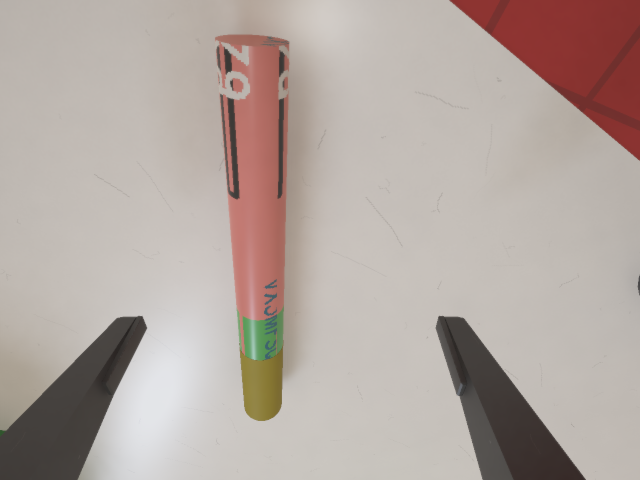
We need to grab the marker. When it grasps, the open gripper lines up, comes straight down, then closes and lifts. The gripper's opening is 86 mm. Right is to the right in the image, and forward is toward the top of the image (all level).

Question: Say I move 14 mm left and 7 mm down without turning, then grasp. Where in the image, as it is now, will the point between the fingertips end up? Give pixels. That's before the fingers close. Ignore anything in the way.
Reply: (248, 302)

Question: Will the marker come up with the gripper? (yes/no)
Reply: no

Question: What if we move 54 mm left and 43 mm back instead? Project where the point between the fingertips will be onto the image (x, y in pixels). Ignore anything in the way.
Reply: (147, 402)

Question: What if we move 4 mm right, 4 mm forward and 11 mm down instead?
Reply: (306, 286)

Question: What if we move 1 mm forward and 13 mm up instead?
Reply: (286, 357)

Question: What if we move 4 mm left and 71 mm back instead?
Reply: (287, 442)

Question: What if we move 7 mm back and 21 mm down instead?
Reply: (295, 290)
